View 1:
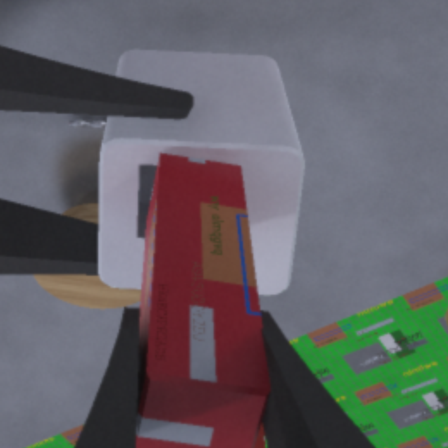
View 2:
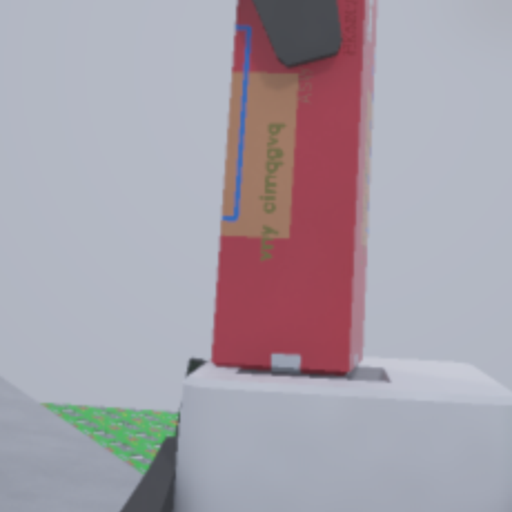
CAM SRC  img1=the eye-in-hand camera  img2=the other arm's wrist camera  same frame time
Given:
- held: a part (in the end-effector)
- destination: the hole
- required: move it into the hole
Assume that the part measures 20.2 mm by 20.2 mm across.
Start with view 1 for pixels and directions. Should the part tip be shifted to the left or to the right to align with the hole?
Left

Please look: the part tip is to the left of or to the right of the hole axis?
Right

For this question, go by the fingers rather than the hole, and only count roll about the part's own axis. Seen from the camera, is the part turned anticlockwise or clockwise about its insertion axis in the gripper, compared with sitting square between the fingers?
Clockwise

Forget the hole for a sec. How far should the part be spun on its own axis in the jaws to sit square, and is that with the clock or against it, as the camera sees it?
7 degrees against the clock
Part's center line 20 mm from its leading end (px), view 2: (298,234)
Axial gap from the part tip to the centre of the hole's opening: 0.1 mm
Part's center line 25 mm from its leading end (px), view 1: (194,257)
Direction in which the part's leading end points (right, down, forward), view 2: [-0.05, 0.98, -0.21]
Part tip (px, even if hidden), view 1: (193,192)
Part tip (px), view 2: (290,366)
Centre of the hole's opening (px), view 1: (181,203)
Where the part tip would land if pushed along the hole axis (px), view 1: (193,191)
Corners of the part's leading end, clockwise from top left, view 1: (162,154), (237,166), (222,228), (150,217)
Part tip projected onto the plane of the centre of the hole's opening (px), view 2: (290,367)
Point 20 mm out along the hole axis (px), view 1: (180,255)
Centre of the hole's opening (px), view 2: (314,370)

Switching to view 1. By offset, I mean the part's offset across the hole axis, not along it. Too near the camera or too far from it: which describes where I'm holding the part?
Too near the camera.

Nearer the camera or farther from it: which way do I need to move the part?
Farther from it.

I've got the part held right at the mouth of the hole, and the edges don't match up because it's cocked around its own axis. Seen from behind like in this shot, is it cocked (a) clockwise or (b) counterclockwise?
a

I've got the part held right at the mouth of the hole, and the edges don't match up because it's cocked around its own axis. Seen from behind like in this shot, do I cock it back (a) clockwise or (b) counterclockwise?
b

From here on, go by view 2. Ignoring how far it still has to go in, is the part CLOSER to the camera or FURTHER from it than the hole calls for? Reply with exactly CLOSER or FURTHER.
FURTHER

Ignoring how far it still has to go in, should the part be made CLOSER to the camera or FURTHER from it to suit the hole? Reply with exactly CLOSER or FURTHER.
CLOSER
